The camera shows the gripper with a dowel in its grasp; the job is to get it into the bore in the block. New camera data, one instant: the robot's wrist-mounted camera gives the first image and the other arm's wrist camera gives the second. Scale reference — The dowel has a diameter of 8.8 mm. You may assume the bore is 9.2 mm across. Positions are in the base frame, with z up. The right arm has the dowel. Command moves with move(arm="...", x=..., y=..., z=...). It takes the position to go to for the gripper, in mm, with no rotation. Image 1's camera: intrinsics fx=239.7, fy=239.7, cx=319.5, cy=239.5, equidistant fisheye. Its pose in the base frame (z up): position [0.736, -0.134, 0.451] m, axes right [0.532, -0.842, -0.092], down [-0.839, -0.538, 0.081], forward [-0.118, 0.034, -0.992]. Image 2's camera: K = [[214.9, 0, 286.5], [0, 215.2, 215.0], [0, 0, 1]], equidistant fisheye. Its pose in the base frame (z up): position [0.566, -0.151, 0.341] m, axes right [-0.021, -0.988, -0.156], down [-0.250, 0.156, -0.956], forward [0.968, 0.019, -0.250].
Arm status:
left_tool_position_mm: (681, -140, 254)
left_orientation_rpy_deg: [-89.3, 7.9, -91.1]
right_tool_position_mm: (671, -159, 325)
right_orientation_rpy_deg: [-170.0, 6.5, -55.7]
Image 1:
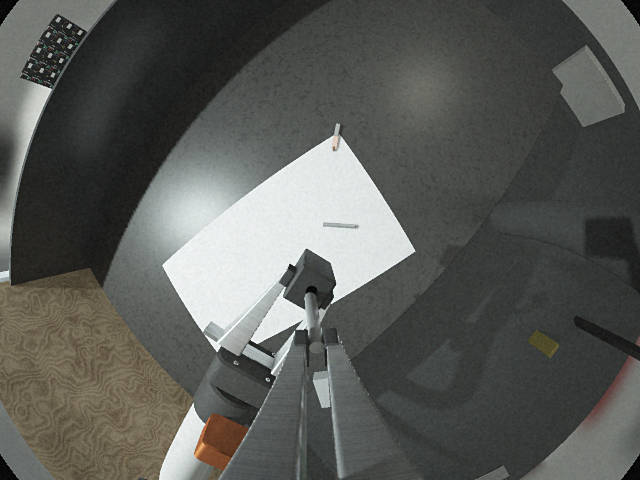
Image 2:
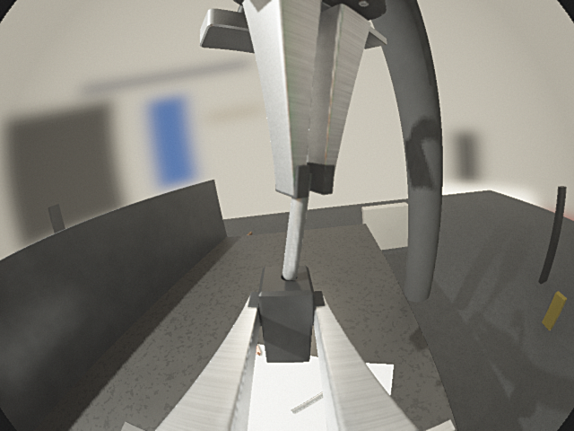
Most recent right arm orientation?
[-170.0, 6.5, -55.7]
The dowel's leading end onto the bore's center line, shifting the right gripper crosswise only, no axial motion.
move(arm="right", x=674, y=-159, z=325)
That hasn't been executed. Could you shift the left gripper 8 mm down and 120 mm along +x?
move(arm="left", x=801, y=-140, z=246)
